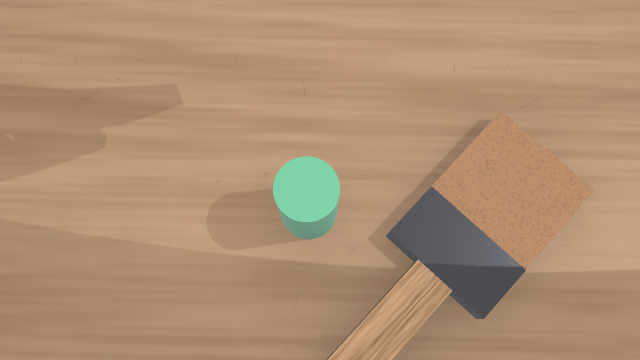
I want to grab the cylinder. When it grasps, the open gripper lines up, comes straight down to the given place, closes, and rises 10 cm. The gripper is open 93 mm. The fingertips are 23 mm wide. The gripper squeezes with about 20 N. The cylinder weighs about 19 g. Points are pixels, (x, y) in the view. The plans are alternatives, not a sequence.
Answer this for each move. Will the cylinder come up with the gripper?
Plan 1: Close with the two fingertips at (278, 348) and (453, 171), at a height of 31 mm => No.
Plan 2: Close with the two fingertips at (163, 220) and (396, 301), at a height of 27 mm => No.
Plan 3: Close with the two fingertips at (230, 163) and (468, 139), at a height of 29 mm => No.
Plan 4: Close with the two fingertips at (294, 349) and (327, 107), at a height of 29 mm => Yes.
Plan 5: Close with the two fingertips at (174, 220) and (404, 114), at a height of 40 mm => Yes.
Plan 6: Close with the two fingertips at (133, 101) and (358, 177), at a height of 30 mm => No.
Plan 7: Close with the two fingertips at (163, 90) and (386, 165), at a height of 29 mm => No.
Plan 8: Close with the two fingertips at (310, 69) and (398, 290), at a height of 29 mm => No.
